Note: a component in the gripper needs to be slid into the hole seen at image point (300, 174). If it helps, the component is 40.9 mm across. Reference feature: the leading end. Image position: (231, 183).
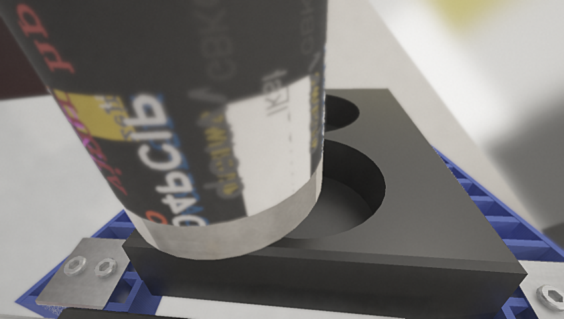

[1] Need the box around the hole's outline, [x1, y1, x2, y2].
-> [219, 137, 385, 238]
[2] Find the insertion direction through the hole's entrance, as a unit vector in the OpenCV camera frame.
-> [0.05, 0.84, 0.54]
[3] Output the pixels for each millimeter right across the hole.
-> 3.6
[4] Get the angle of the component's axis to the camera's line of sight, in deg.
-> 50°
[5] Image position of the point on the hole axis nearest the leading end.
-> (300, 158)
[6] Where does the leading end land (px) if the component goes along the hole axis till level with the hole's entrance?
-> (235, 201)
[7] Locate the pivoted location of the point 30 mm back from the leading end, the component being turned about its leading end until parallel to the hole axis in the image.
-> (204, 42)
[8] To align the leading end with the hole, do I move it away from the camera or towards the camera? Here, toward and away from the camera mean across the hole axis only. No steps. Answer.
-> away
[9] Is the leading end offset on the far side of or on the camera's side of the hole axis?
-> camera's side
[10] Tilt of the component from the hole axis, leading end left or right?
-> right
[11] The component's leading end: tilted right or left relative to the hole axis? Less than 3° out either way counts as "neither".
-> neither
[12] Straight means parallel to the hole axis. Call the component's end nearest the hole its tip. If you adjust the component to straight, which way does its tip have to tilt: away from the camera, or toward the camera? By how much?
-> Toward the camera, 4 degrees
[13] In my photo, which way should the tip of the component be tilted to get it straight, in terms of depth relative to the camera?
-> Toward the camera
